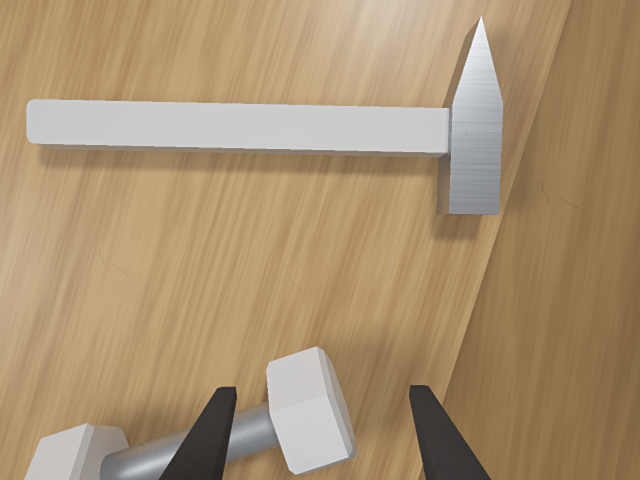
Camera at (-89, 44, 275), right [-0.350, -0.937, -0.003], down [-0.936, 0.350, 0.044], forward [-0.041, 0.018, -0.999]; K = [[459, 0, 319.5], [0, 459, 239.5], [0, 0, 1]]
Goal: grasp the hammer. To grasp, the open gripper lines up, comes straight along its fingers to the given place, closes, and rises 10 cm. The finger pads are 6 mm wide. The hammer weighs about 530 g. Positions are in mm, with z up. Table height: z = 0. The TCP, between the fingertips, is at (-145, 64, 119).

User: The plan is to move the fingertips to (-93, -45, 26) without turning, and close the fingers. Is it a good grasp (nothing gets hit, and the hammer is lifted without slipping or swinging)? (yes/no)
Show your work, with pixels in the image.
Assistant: Open fingertips: (421, 168) and (532, 167)
Their height above the table: 26 mm
Way in: clear.
The fingers overlap it by 3 mm from their tips.
Width at the pads: 26 mm
Once gripped, the pads press on it head-on.
Weight: about 530 g
Center of mass: (439, 138)
The pads can hold that.
Answer: yes

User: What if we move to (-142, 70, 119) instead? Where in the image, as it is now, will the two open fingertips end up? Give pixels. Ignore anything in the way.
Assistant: (218, 389) and (390, 387)

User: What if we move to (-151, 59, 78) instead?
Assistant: (267, 364) and (405, 363)

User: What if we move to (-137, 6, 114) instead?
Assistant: (384, 309) and (554, 308)

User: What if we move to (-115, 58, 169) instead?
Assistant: (174, 346) and (431, 344)
